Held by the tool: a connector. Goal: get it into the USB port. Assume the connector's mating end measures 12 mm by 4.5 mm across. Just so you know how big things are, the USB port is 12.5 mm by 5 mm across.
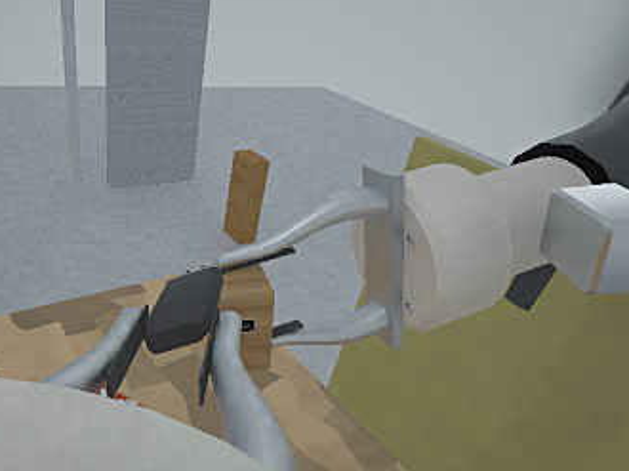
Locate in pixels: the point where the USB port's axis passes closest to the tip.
(241, 336)
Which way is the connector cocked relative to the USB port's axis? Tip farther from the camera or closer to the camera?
Farther
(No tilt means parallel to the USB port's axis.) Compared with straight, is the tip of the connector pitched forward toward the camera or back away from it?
The tip is pitched back away from the camera.
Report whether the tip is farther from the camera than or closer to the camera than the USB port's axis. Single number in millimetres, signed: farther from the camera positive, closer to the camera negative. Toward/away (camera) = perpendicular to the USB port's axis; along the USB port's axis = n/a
-31.0
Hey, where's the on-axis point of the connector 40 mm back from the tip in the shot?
(179, 322)
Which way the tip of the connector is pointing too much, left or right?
It points too much to the right.
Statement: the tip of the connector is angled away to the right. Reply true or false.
true
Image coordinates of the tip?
(200, 269)
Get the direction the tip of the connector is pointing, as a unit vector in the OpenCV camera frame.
[0.04, -0.36, 0.93]
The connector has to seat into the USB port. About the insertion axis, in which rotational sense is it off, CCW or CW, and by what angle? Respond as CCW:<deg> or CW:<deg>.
CCW:21
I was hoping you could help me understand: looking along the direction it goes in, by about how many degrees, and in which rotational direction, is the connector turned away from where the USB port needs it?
21° counterclockwise
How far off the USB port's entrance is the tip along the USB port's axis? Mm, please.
7.1 mm
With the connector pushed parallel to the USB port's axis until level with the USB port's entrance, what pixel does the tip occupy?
(198, 261)
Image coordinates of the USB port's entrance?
(238, 326)
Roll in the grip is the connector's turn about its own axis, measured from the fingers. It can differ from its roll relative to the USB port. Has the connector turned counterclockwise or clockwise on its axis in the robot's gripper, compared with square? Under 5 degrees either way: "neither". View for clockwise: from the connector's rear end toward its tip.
Counterclockwise
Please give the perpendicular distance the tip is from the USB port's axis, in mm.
31.8 mm
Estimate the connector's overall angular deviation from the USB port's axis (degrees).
14 degrees
